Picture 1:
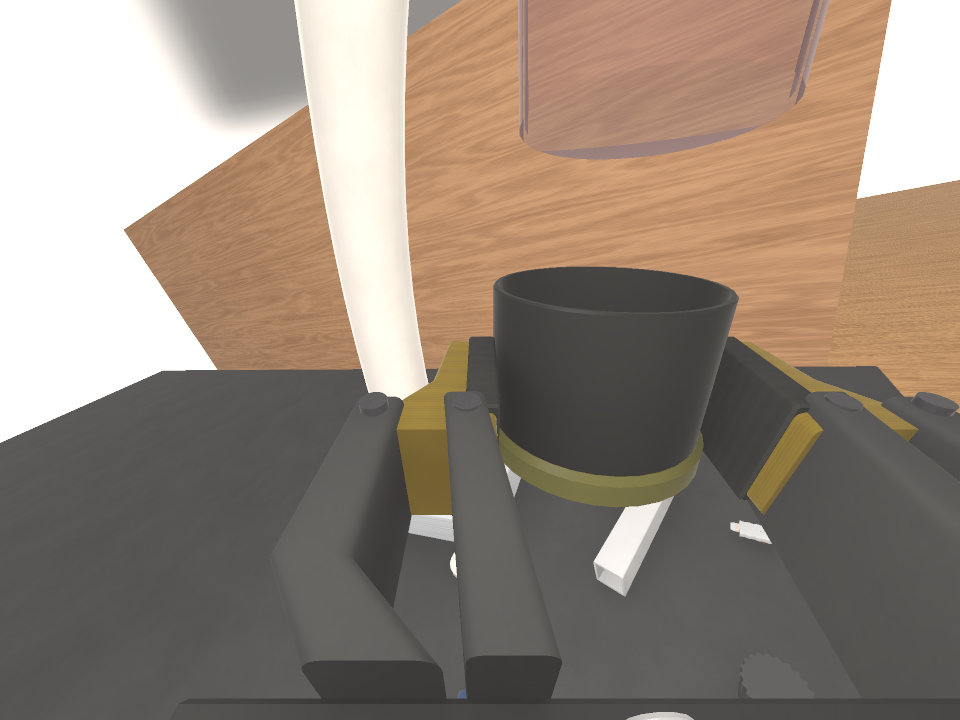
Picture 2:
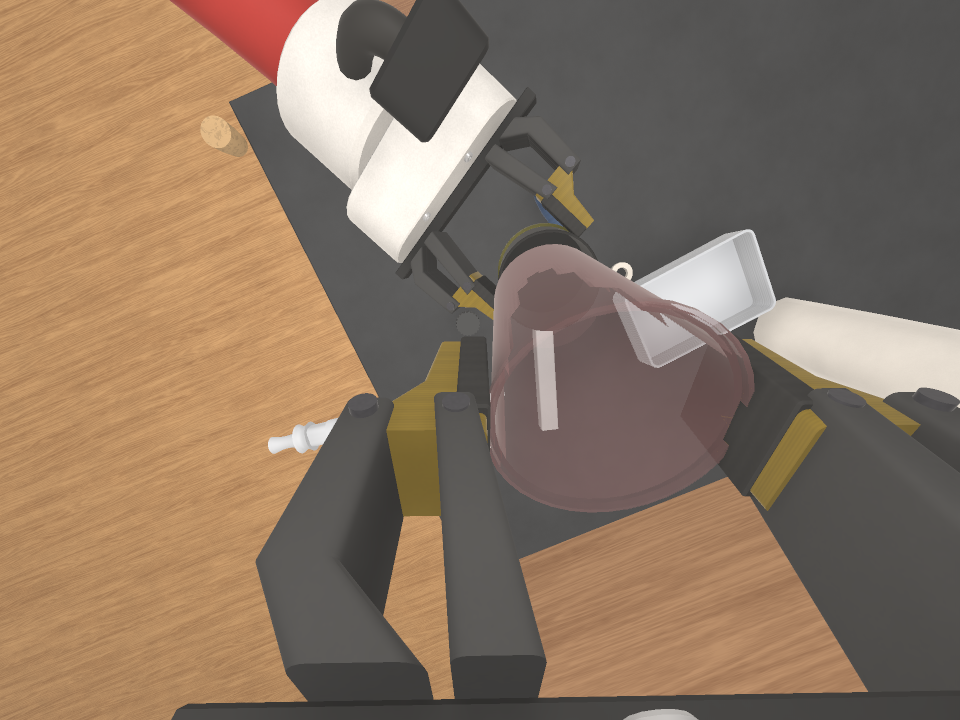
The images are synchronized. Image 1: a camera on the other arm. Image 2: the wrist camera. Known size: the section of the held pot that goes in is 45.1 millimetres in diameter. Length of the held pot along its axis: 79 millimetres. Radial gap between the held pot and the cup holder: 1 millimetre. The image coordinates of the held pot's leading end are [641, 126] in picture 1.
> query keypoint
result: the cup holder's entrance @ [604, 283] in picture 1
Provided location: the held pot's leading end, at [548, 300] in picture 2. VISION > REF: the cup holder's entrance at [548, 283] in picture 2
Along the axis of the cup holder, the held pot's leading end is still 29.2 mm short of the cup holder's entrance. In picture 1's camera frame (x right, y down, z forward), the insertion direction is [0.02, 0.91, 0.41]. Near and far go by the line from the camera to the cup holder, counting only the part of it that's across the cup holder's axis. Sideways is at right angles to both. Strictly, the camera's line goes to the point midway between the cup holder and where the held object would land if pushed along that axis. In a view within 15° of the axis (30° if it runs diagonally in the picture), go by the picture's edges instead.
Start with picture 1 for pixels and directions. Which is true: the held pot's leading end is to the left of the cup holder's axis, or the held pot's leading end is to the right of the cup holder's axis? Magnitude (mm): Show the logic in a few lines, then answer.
Tip at [641, 126], cup holder at [604, 283]
Gap along the axis ≈ 29.2 mm
Pushed straight in, it lands at [617, 283]
Its miss has a component of 13.8 px right
Scale that way ≈ 4.79 px/mm
Offset = 13.8 / 4.79 = 2.9 mm
Final answer: right, 2.9 mm
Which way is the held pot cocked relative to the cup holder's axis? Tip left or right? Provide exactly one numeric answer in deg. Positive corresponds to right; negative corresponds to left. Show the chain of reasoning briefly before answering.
Tip at [641, 126]
10 mm back along its center line: [648, 60]
If it were straight, that would be at [651, 57]
The difference has a component of 2.0 px left
At about 6.33 px/mm, that's 2.0 / 6.33 = 0.3 mm
Its back end leans asin(0.3 / 10) = 2° that way, so its tip points right
Final answer: +2
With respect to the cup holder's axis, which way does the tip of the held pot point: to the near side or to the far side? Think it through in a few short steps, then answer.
If it were straight, the held pot would be seen about 100° from end-on
It's seen about 106° from end-on
Its back end leans 106 - 100 = 6° to the far side, so its tip points to the near side
Final answer: near side
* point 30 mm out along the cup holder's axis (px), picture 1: [625, 122]
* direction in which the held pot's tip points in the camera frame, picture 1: [0.00, 0.96, 0.29]
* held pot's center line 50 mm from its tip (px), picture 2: [578, 358]
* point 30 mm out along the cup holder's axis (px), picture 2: [555, 297]
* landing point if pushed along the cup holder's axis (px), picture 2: [543, 286]
